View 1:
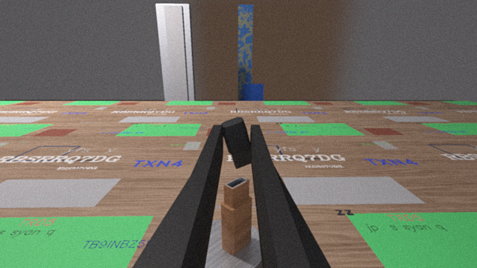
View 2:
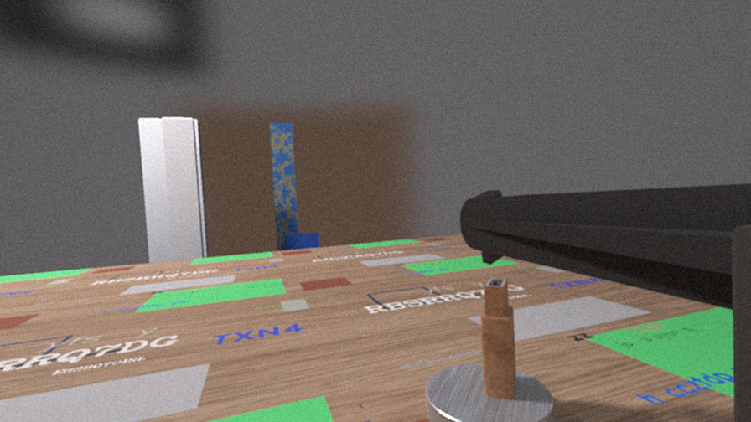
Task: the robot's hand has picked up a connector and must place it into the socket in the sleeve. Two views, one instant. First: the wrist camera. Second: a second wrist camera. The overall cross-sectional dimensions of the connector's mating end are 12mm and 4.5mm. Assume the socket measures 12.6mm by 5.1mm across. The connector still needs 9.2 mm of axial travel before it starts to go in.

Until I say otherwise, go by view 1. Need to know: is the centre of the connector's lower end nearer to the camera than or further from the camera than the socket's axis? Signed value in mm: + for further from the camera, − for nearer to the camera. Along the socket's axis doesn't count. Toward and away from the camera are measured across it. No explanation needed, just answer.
6.9
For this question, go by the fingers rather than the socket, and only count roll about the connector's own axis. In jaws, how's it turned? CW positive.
-17°
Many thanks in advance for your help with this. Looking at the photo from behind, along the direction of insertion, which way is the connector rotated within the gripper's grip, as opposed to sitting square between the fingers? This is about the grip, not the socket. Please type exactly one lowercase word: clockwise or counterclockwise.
counterclockwise
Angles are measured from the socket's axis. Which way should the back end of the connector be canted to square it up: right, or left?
It should be canted right.
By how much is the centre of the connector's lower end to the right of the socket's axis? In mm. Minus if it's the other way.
4.6
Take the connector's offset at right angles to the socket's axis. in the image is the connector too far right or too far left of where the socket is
too far right
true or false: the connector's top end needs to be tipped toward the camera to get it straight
false
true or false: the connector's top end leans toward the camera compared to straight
true
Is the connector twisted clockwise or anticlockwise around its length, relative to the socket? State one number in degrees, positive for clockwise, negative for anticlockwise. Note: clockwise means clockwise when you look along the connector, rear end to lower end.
31
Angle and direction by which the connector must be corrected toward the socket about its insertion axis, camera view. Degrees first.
31° counterclockwise
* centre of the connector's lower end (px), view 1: [244, 164]
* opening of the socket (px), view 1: [236, 182]
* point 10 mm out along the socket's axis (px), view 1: [236, 167]
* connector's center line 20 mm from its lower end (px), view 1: [236, 138]
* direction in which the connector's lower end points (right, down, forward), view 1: [0.23, 0.83, 0.51]
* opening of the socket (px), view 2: [496, 282]
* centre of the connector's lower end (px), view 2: [494, 258]
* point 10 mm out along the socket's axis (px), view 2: [495, 259]
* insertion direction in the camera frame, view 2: [0.05, 1.00, 0.04]
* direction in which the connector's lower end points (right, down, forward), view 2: [0.21, 0.92, 0.32]
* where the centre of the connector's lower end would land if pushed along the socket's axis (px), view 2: [495, 278]
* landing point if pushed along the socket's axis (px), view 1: [244, 177]
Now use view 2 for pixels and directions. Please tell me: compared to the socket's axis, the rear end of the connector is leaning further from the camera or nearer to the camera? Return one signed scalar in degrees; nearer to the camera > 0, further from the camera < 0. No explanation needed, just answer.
19
